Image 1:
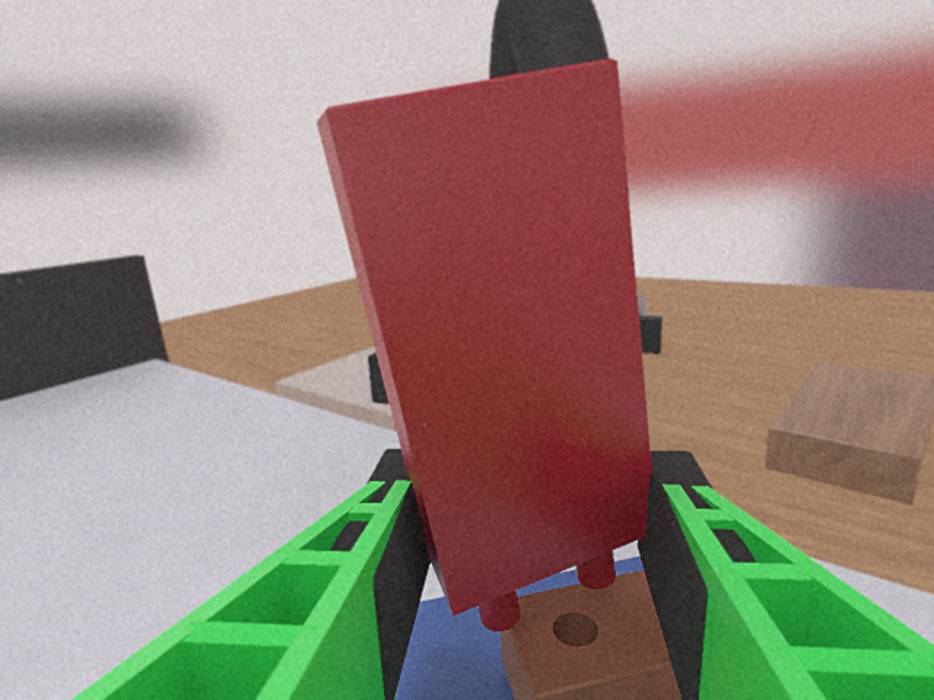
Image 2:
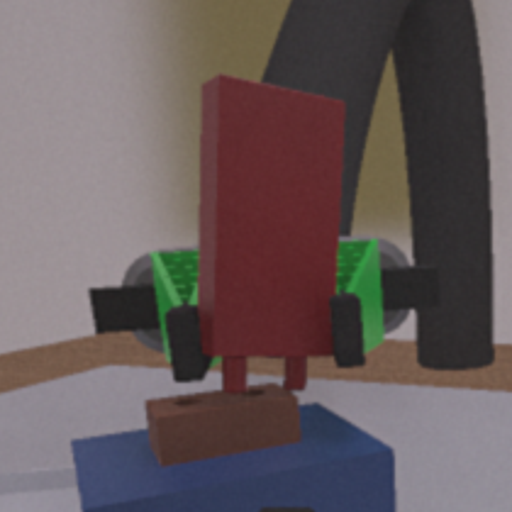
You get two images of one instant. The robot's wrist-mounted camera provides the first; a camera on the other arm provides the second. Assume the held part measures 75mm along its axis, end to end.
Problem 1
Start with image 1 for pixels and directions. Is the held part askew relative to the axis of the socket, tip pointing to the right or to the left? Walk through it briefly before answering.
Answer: Tip at x=550, y=597
50 mm back along its center line: x=498, y=297
If it were straight, that would be at x=539, y=287
The difference has a component of 38.2 px to the left
At about 7.61 px/mm, that's 38.2 / 7.61 = 5.0 mm
Its upper end leans asin(5.0 / 50) = 6° that way, so its tip points to the right
Answer: Right

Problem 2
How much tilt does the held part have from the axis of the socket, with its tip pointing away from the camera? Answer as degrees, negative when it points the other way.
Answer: 5

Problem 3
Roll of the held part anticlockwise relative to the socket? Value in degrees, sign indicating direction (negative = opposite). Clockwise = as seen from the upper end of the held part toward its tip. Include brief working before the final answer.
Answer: Across its tip, its midline runs from x=483, y=625 to x=612, y=571
Matched to the socket, that would run from x=481, y=619 to x=616, y=576
So it's rolled about 6° anticlockwise
Answer: 6

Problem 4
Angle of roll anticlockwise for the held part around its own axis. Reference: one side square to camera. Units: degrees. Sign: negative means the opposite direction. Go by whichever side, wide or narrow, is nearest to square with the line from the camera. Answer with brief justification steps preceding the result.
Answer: Across its tip, its midline runs from x=483, y=625 to x=612, y=571
Square to the camera, that would run from x=479, y=607 to x=622, y=587
So it's rolled about 19° anticlockwise
Answer: 19

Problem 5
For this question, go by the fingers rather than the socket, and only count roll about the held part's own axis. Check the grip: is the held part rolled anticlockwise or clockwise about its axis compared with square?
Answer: Anticlockwise

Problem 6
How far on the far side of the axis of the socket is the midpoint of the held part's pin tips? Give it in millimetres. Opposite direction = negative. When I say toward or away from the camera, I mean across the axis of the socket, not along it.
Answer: 1.2
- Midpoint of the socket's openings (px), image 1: x=627, y=617
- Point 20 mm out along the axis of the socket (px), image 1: x=628, y=503
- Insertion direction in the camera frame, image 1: [0.07, 0.95, 0.29]
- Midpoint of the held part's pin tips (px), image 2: x=265, y=390
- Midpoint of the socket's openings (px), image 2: x=221, y=397
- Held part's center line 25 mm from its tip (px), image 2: x=268, y=295
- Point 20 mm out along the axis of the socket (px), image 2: x=213, y=322
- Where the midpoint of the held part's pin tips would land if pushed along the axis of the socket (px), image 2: x=265, y=396
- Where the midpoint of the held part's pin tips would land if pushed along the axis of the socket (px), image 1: x=550, y=605

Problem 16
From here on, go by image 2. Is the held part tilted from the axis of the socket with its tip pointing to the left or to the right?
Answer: Left
